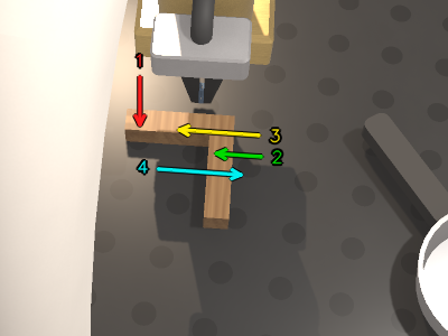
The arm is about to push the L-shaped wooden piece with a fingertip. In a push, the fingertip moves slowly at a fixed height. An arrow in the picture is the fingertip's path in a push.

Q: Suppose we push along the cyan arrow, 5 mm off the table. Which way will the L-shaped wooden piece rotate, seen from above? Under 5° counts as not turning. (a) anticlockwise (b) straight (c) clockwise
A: a
